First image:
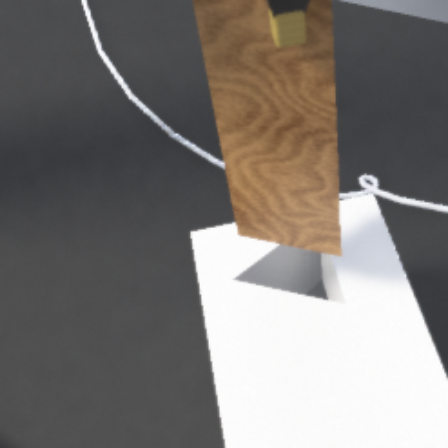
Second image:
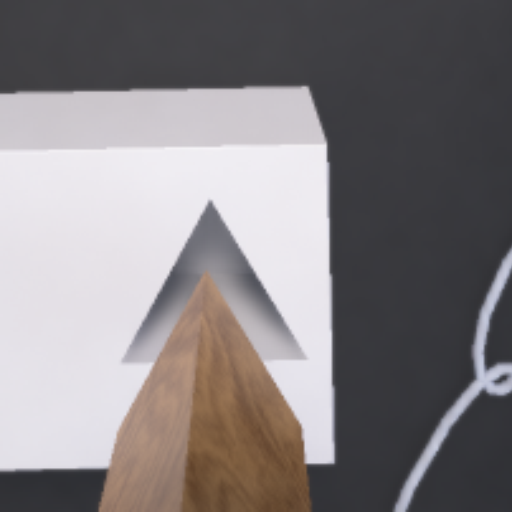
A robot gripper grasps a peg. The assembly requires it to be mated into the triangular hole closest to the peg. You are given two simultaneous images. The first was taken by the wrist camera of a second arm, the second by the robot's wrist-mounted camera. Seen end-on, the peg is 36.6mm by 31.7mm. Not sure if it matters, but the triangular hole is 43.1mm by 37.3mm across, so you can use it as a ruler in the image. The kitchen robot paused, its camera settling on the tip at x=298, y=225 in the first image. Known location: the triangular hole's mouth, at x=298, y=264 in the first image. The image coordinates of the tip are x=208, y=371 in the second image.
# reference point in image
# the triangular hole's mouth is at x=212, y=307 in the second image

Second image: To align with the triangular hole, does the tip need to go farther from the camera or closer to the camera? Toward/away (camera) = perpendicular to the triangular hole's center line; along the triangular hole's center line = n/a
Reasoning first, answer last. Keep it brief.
The second image: tip at x=208, y=371, triangular hole at x=212, y=307
The first image: tip at x=298, y=225, triangular hole at x=298, y=264
Let g be the gap along the axis, d the offset away from the second image's camera, and s the offset to the right in the second image
s ≈ 0.2 mm
In the second image it looks 11.5 mm out along the axis: 0.46 g + 0.89 d = 11.5
In the first image it looks 13.7 mm out along the axis: 0.6 g + 0.03 d + 0.8 s = 13.7
Solving: g = 22.5 mm, d = 1.3 mm
=> closer
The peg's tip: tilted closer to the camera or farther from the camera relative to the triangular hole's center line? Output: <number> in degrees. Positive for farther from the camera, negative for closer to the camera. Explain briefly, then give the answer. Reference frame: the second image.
If it were straight, the peg would be seen about 31° from end-on
It's seen about 31° from end-on
Its tail end leans 31 - 31 = 0°
=> 0
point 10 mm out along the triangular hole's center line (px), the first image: x=297, y=248
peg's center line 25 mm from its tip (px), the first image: x=293, y=175
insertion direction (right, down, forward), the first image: [0.03, 0.69, 0.72]
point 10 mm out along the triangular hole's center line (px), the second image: x=210, y=331
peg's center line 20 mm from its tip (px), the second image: x=203, y=438
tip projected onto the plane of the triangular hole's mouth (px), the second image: x=213, y=314
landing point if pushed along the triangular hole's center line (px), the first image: x=302, y=263
